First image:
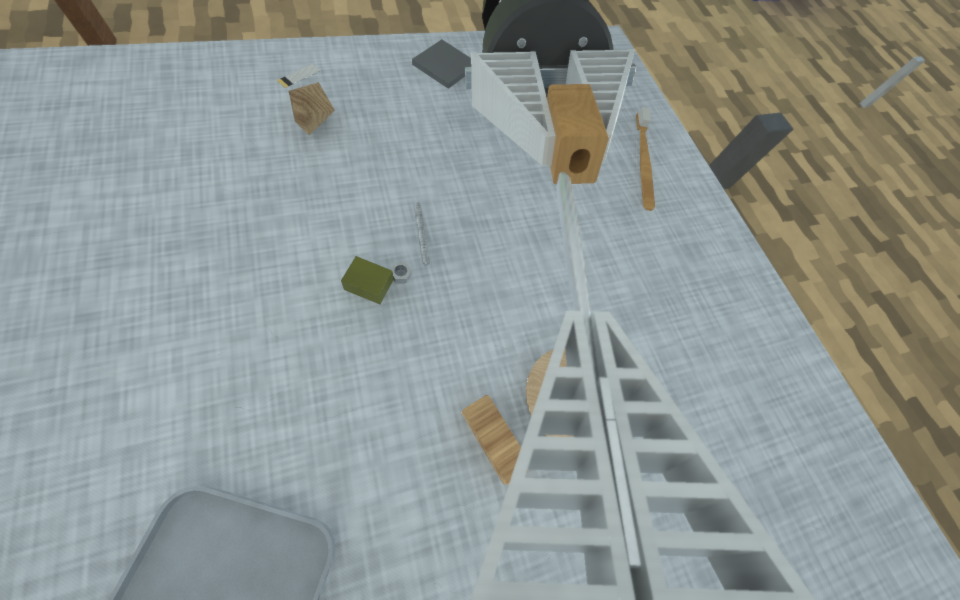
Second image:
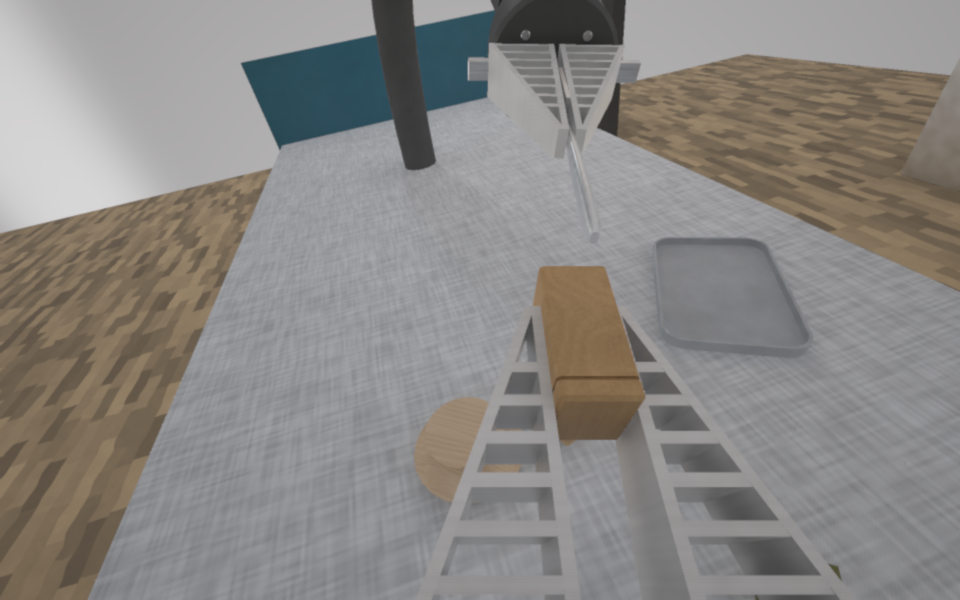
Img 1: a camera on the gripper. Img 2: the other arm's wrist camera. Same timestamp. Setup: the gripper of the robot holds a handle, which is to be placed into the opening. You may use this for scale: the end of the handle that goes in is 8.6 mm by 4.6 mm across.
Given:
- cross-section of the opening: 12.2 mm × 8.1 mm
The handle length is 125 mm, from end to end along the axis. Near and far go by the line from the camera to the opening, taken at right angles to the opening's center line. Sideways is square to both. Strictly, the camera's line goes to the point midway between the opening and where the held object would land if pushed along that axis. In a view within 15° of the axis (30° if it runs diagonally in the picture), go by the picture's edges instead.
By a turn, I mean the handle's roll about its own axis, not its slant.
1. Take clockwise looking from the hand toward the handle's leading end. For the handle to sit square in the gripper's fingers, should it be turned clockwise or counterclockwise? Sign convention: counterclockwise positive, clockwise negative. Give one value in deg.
0

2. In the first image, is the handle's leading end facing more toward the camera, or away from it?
Away
